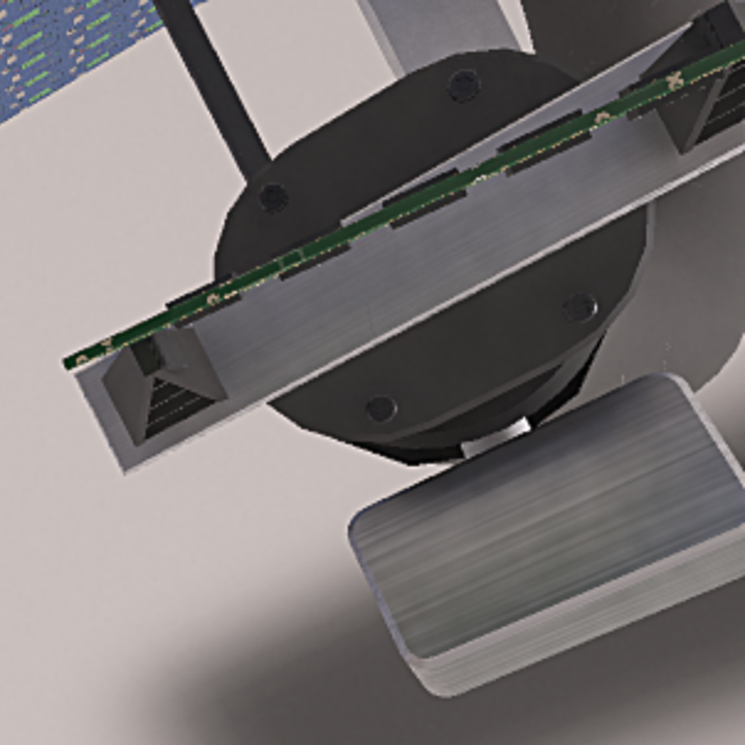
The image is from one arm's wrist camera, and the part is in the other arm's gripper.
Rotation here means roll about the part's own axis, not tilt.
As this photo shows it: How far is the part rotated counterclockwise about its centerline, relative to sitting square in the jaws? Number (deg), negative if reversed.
-5

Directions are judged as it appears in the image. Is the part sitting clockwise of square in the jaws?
yes

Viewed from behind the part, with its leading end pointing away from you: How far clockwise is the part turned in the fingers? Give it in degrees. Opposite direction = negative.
-5
